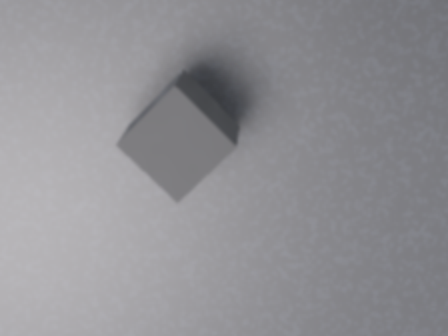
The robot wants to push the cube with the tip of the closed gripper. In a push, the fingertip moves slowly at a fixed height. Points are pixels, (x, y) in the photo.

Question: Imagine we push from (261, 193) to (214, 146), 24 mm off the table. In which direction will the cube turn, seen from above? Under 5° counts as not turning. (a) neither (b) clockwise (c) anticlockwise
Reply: c
